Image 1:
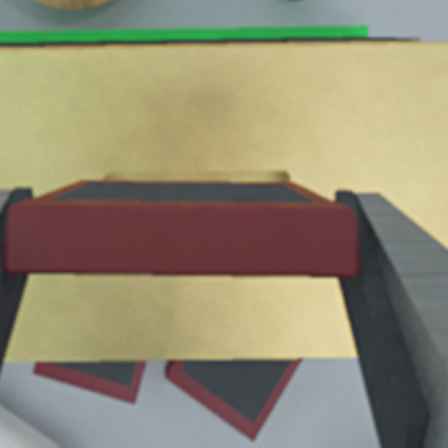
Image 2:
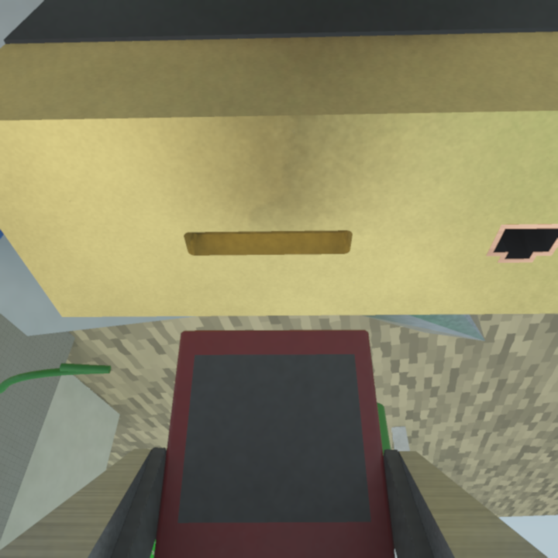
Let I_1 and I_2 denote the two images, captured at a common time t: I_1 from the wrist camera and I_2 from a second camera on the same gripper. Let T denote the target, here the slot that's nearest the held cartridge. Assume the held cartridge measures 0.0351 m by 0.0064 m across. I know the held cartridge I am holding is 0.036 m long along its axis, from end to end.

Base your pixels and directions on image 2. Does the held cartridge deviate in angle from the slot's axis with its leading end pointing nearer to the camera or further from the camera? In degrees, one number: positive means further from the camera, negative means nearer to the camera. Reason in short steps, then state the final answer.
If it were straight, the held cartridge would be seen about 57° from end-on
It's seen about 67° from end-on
Its tail end leans 67 - 57 = 10° further from the camera, so its leading end points nearer to the camera
=> -10
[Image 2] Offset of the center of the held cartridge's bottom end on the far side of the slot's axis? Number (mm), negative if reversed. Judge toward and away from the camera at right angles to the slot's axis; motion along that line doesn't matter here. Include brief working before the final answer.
Image 2: leading end at [274, 335], slot at [268, 243]
Image 1: leading end at [187, 202], slot at [197, 191]
Let g be the gap along the axis, d the offset away from image 2's camera, and s the offset to the right in image 2
s ≈ 1.8 mm
In image 2 it looks 17.6 mm out along the axis: 0.71 g + 0.71 d - 0.01 s = 17.6
In image 1 it looks 1.5 mm out along the axis: 0.25 g - 0.97 d - 0.07 s = 1.5
Solving: g = 21.1 mm, d = 3.8 mm
=> +3.8
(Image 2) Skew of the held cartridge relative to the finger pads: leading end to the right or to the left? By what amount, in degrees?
left, 1 deg
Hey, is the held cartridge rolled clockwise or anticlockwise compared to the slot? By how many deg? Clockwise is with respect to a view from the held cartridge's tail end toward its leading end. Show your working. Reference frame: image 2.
Across its leading end, its midline runs from [185, 336] to [363, 335]
Matched to the slot, that would run from [186, 337] to [364, 334]
So it's rolled about 1° clockwise
=> clockwise, 1 deg
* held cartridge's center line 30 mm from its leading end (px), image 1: [182, 231]
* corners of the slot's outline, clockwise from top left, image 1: [102, 173], [290, 169], [291, 209], [102, 212]
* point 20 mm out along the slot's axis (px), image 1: [198, 225]
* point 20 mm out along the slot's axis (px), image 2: [265, 319]
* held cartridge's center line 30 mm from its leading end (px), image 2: [274, 513]
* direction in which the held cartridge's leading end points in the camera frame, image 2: [0.00, -0.86, 0.51]
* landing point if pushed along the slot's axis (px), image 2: [276, 255]
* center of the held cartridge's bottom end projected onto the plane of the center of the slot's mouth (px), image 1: [188, 170]
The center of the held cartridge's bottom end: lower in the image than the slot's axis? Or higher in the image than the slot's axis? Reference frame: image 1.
higher
